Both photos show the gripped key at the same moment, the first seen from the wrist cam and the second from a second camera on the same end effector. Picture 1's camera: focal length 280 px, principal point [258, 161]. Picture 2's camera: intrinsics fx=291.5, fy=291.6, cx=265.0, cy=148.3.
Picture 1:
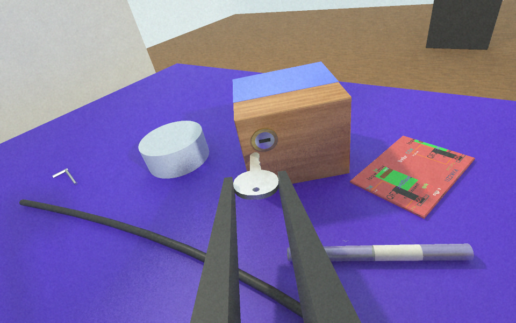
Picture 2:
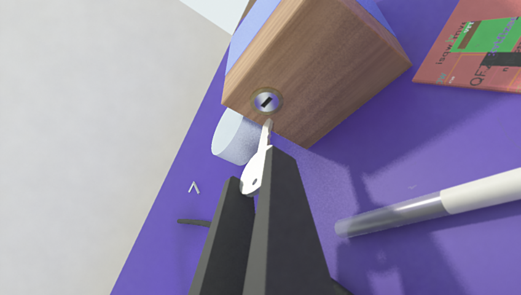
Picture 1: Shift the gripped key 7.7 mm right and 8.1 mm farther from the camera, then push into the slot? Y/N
No. That move goes the wrong way. Swing the gripped key's rear end 3° right and 7° farther from the camera, pivoting on its tip. Twist it 5° counterclockwise, as seen from its rear end. Shift the gripped key 7.7 mm right and 8.1 mm closer to the camera. Then push it straight in.
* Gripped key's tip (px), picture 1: [255, 153]
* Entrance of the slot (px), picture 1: [264, 140]
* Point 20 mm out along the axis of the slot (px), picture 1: [268, 157]
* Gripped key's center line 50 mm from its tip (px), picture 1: [256, 197]
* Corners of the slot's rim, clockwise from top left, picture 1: [258, 140], [270, 137], [270, 141], [259, 143]
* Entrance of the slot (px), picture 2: [266, 102]
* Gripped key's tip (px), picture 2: [269, 119]
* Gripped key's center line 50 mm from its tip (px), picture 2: [255, 192]
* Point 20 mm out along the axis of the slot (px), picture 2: [266, 128]
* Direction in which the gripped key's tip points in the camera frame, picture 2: [0.13, -0.70, 0.70]
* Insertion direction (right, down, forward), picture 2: [0.00, -0.74, 0.67]
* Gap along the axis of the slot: 1.8 mm
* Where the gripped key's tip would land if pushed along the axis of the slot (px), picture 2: [269, 117]
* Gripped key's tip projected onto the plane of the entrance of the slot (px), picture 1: [255, 152]
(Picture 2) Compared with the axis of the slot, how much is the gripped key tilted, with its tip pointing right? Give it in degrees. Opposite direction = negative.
7
